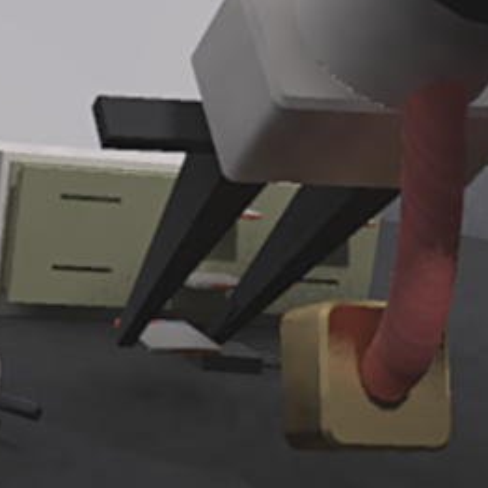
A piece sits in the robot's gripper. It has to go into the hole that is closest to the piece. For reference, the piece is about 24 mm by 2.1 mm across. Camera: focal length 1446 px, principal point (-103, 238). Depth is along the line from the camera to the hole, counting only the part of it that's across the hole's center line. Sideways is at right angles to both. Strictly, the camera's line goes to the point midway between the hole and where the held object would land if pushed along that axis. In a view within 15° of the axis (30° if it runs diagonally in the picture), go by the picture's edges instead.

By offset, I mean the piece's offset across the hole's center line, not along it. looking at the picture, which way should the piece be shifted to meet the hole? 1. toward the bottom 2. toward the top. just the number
2
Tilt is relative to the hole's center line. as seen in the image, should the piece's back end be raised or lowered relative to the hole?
it should be raised.
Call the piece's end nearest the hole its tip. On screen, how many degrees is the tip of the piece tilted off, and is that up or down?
3°, up
